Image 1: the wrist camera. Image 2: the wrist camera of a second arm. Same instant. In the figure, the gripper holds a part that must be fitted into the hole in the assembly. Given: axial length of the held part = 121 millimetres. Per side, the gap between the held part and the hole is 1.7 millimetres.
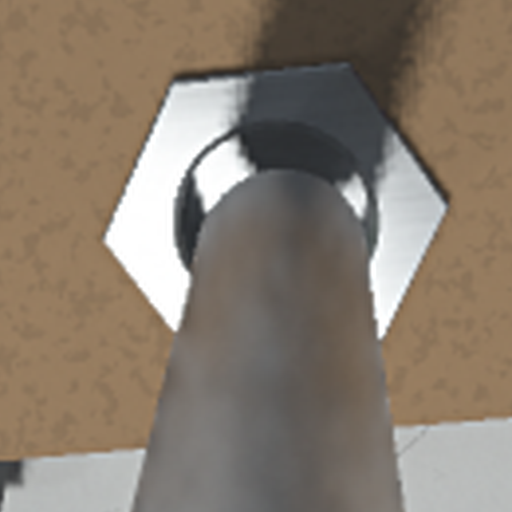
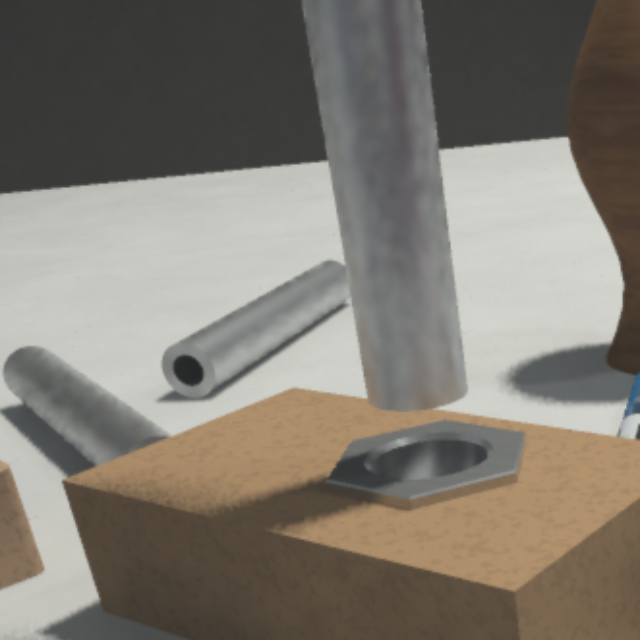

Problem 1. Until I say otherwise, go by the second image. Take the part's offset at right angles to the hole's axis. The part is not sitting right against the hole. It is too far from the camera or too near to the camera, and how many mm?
Too far from the camera, by 0.8 mm.
